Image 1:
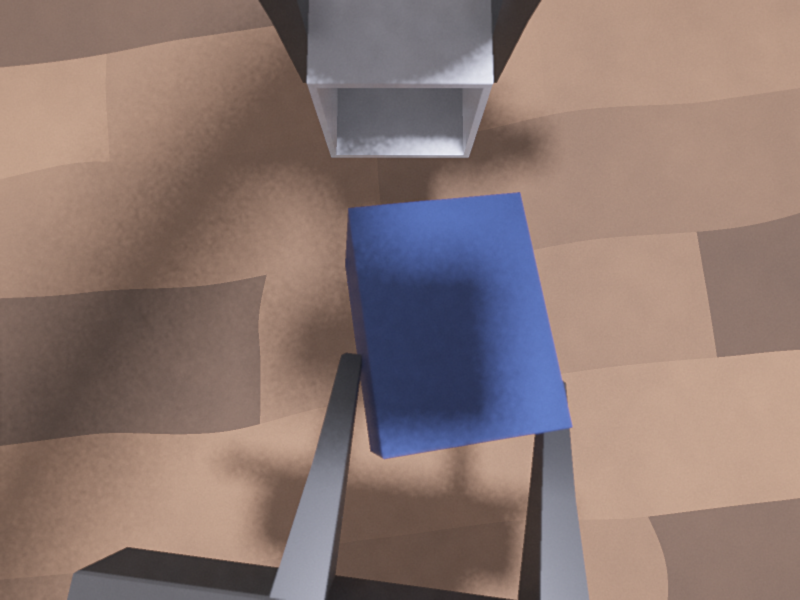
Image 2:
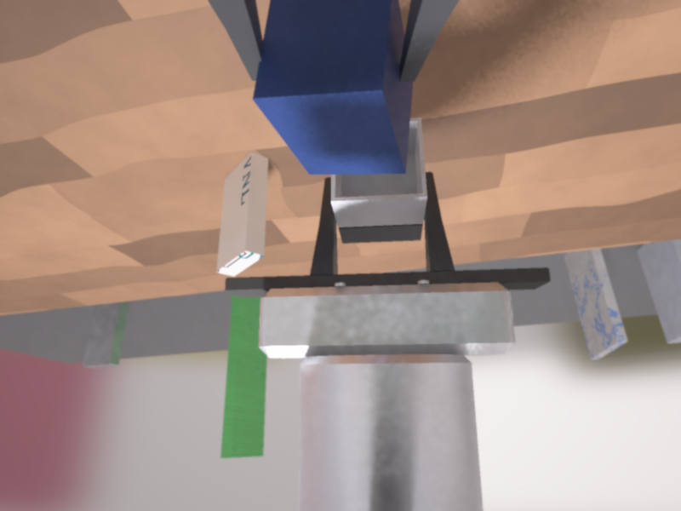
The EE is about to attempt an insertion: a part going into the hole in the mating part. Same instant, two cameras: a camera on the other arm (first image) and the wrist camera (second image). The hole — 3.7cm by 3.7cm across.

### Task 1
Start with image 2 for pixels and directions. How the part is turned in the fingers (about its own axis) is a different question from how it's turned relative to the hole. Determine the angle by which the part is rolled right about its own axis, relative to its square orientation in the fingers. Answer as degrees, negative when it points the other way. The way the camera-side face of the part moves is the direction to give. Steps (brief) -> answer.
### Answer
Across its leading end, its midline runs from (315,131) to (409,127)
Square in the fingers, that would run from (315,136) to (409,122)
So it's rolled about 7° left
Answer: -7

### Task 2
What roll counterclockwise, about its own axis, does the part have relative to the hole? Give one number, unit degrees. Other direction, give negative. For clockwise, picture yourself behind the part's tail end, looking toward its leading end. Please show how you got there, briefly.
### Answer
Across its leading end, its midline runs from (315,131) to (409,127)
Matched to the hole, that would run from (315,137) to (409,122)
So it's rolled about 7° clockwise
Answer: -7

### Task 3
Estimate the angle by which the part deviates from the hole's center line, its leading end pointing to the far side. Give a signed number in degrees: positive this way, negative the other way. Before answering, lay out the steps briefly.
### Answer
Leading end at (361,129)
30 mm back along its center line: (340,79)
If it were straight, that would be at (354,68)
The difference has a component of 7.2 px to the near side
At about 2.52 px/mm, that's 7.2 / 2.52 = 2.9 mm
Its tail end leans asin(2.9 / 30) = 6° that way, so its leading end points to the far side
Answer: 6

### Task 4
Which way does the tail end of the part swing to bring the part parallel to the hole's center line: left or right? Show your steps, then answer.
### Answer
Leading end at (361,129)
30 mm back along its center line: (340,79)
If it were straight, that would be at (354,68)
The difference has a component of 15.2 px left
At about 3.24 px/mm, that's 15.2 / 3.24 = 4.7 mm
Its tail end leans asin(4.7 / 30) = 9° that way, so its leading end points right
Answer: right

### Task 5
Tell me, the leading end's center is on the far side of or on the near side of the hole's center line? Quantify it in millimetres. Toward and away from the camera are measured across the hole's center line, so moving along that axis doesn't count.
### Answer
near side, 6.8 mm

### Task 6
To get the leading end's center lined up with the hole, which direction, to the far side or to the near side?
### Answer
far side
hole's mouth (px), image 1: (399,126)
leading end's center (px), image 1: (422,232)
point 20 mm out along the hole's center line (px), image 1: (399,201)
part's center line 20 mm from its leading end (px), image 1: (436,314)
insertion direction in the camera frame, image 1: [0.00, -0.99, 0.13]
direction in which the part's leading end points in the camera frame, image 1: [-0.15, -0.96, 0.23]
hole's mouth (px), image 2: (377,158)
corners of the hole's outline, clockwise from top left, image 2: (335,126), (417,120), (422,193), (335,197)
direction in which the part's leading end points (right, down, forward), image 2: [0.26, 0.26, 0.93]
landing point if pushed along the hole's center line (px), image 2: (365,172)
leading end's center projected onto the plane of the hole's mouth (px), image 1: (421,112)
